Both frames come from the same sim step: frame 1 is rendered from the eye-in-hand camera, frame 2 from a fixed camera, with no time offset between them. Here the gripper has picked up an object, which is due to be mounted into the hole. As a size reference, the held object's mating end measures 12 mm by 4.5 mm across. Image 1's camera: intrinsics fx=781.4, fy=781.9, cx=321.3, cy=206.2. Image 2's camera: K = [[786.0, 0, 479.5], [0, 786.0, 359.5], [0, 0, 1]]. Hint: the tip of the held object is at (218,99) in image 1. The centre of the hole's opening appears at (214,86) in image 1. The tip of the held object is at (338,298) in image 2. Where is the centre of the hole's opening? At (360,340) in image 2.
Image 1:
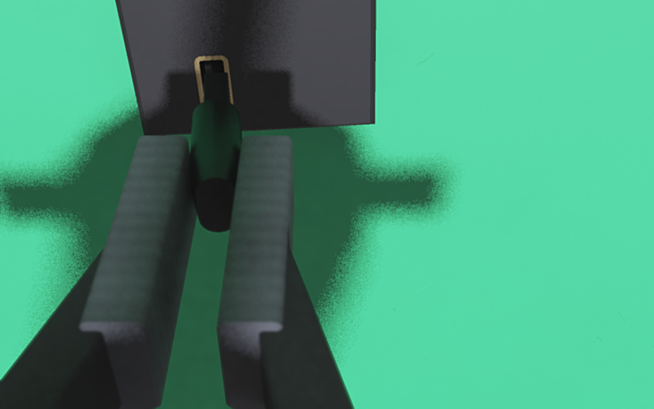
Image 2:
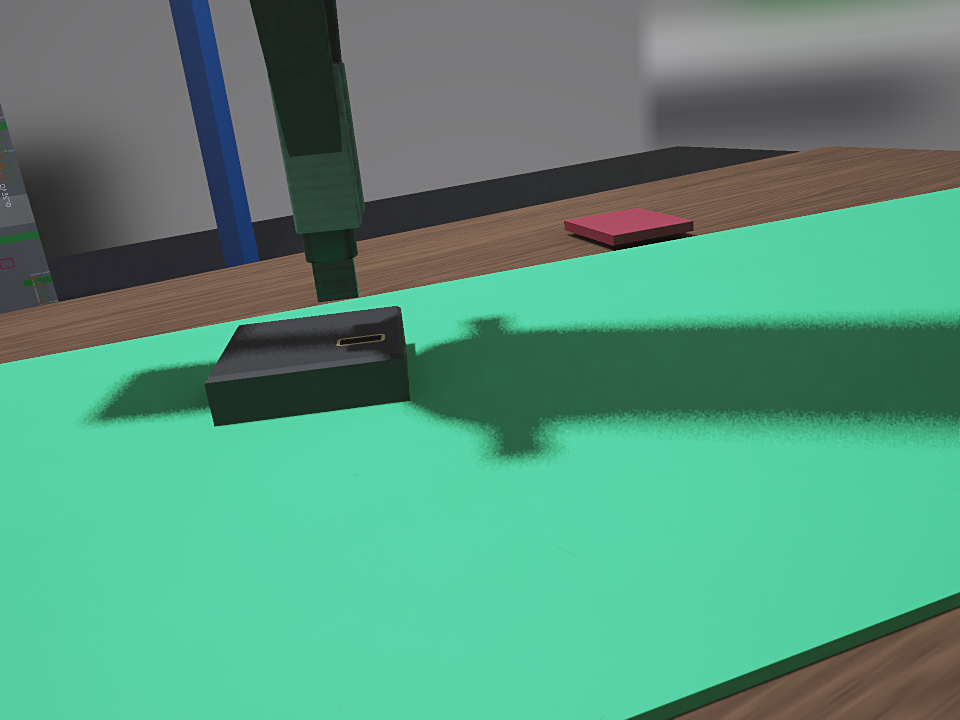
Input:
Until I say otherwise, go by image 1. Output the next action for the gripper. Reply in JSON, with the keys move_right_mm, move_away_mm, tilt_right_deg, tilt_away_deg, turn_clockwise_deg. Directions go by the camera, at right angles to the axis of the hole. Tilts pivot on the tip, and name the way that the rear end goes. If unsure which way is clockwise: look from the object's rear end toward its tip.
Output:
{"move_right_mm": -1.1, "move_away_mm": 5.1, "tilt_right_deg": -3, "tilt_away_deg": 1, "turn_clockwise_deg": -2}

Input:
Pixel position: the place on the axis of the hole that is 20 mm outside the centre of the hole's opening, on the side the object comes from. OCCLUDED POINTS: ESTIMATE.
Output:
(208,139)

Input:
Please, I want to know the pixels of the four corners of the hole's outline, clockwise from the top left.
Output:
(198,60), (223,59), (229,110), (206,112)

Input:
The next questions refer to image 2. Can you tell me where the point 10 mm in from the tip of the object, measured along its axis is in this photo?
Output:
(333,265)

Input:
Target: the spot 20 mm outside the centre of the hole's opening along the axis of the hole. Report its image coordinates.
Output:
(350,276)

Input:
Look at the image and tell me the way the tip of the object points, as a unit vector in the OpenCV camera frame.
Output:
[0.10, 0.95, 0.30]

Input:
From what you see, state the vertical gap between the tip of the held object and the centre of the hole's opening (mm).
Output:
13.1

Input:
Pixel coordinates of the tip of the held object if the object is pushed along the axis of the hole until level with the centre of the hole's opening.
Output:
(345,339)

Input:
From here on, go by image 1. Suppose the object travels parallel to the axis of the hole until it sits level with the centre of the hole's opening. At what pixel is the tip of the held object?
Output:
(222,66)

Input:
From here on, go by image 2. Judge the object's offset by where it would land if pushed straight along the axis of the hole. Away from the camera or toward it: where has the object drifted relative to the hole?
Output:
Away from it

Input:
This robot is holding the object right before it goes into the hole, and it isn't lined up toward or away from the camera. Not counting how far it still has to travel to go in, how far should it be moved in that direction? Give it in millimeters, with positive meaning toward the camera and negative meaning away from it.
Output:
+2.6 mm
